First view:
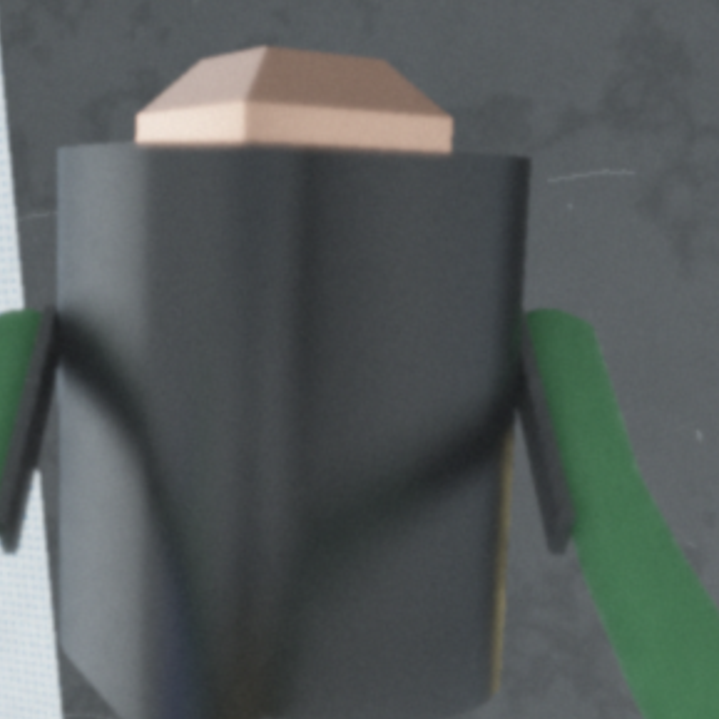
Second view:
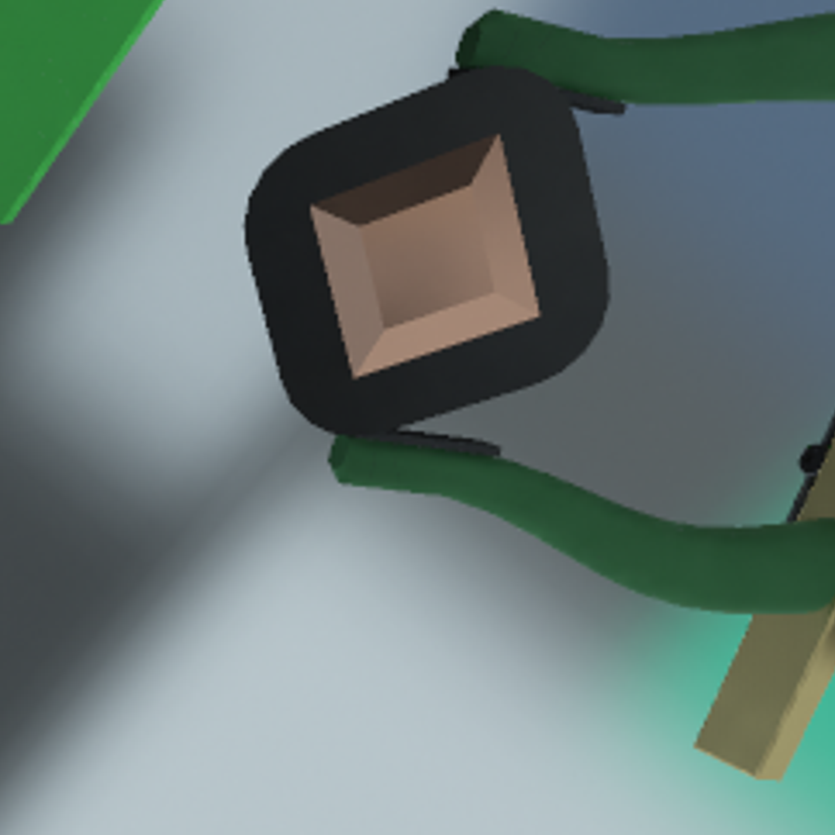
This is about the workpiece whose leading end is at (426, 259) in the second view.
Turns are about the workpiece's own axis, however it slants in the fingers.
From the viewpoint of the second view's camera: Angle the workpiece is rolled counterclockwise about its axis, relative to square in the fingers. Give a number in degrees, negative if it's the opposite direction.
31

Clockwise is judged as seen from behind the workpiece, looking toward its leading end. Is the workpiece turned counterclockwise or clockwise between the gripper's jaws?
clockwise

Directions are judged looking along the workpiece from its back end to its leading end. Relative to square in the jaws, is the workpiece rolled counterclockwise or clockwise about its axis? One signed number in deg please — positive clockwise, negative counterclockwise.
31

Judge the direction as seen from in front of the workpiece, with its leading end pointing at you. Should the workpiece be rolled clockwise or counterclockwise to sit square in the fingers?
clockwise
